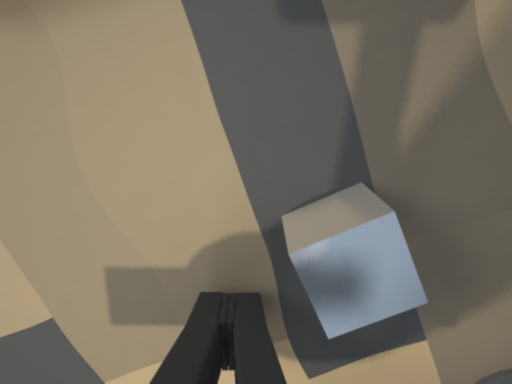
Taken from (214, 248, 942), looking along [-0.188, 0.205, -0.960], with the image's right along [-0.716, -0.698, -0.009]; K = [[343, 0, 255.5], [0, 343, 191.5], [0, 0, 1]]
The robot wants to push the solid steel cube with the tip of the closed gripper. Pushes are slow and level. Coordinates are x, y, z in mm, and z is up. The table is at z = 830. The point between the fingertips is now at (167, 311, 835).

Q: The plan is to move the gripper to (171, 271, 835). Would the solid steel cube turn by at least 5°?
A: Yes.
